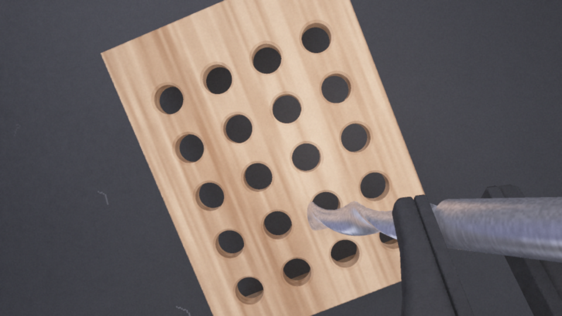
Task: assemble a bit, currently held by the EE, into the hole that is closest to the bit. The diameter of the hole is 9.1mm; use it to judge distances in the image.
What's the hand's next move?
Tilt the bit's rear end 26° left and 10° down in the image, pivoting on its leading end. Move the bit 4.2 mm right and 2.4 mm up in the image. Then push it straight in.

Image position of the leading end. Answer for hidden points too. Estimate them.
(312, 216)

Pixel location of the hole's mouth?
(326, 206)

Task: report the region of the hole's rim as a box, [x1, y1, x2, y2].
[311, 192, 340, 221]

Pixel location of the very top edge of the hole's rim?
(326, 192)

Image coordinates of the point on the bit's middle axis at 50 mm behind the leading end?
(448, 223)

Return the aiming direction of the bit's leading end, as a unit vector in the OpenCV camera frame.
[-0.41, 0.11, 0.90]

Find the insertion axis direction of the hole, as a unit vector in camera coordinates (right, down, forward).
[0.02, -0.07, 1.00]

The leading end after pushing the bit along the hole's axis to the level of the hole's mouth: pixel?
(312, 214)

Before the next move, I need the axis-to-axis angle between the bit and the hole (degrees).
28°
